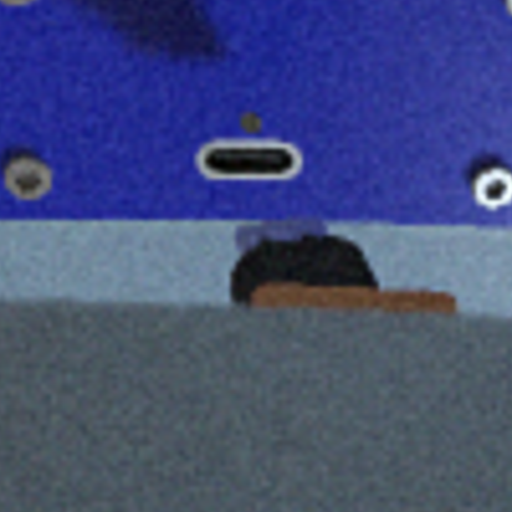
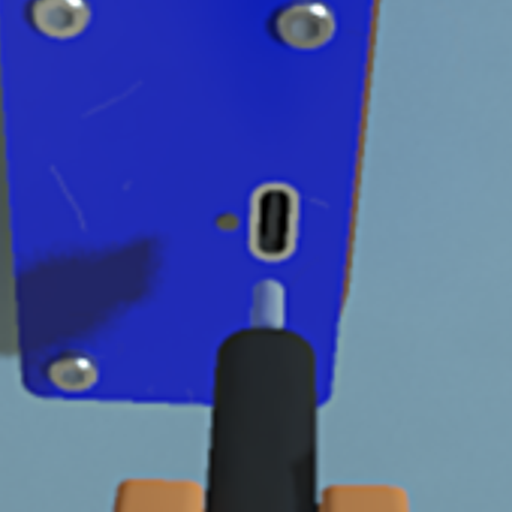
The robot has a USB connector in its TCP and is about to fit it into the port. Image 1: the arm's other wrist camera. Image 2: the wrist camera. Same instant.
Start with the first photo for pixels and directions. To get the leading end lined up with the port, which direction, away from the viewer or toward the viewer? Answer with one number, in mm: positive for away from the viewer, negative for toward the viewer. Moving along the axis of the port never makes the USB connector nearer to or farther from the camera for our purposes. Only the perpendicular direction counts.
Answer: 0
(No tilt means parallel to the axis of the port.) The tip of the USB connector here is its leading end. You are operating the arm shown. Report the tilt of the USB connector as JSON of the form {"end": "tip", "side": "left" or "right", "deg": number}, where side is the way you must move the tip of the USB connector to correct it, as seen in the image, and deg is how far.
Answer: {"end": "tip", "side": "right", "deg": 9}
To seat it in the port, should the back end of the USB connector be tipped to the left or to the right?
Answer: left
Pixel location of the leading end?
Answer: (279, 229)
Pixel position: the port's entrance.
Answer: (249, 160)
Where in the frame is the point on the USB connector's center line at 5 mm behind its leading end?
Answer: (291, 262)
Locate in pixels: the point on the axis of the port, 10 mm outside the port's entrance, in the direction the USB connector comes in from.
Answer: (252, 217)
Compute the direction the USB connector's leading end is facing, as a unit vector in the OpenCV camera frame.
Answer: [-0.26, -0.66, 0.70]
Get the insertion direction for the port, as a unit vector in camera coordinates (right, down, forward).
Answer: [-0.10, -0.68, 0.72]
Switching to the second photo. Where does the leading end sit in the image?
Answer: (267, 317)
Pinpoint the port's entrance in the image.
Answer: (273, 222)
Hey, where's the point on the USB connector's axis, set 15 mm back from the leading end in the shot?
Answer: (263, 459)
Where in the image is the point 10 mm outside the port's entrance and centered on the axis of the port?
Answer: (272, 310)
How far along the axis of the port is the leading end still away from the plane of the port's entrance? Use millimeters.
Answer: 13 mm
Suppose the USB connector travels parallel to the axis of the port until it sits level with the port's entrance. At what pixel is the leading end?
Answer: (269, 204)
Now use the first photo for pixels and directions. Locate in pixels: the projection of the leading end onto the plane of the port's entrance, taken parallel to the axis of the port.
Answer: (273, 156)
